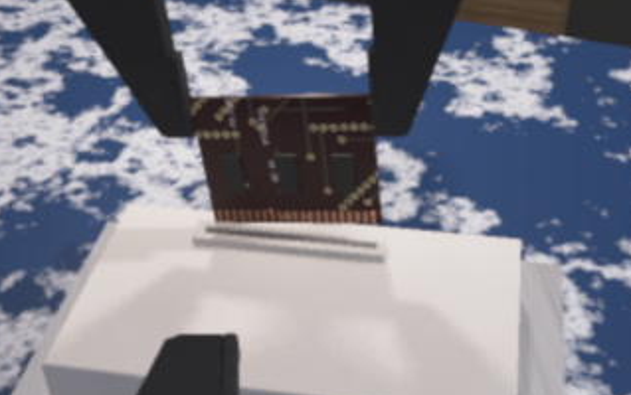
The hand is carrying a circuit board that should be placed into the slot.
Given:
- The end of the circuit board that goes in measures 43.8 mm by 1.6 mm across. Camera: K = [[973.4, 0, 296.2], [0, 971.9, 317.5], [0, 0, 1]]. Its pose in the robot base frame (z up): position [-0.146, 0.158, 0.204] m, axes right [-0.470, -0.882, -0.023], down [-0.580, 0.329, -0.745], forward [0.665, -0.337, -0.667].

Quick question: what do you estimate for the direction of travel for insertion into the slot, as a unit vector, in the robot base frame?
[0.00, 0.00, -1.00]
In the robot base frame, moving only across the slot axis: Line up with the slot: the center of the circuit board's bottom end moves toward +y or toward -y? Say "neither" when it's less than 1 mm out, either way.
+y
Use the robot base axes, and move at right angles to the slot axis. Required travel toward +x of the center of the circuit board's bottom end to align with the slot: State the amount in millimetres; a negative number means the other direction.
-1.7
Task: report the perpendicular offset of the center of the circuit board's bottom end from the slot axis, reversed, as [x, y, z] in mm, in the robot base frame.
[-1.7, 3.2, 0.0]
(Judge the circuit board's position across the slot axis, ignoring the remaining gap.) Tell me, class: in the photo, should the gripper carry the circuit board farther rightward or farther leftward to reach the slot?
It should carry it farther leftward.
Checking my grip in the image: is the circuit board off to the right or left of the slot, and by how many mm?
Right, 2.0 mm
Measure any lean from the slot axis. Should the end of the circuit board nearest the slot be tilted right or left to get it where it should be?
left
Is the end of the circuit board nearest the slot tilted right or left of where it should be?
right
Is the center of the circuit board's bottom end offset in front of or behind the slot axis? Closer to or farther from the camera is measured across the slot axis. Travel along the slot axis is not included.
Behind
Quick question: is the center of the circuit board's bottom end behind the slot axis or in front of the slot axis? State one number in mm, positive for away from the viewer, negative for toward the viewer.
3.0
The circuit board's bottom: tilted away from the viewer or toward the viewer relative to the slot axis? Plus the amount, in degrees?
1 deg toward
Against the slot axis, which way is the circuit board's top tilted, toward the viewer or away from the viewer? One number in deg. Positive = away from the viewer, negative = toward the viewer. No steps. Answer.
1
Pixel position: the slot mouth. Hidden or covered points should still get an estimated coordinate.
[290, 236]
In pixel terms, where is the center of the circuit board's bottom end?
[297, 222]
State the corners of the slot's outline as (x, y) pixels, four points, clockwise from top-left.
[207, 226], [376, 242], [375, 247], [205, 231]
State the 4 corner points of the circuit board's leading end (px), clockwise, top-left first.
[217, 219], [381, 221], [380, 225], [216, 222]
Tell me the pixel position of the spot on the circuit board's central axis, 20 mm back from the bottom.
[287, 154]
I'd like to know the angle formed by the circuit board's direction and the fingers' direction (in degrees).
0
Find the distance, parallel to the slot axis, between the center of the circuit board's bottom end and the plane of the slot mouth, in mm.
2.4 mm
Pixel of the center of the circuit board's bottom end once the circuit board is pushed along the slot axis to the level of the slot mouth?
[297, 229]
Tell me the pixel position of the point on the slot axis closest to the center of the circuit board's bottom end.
[289, 229]
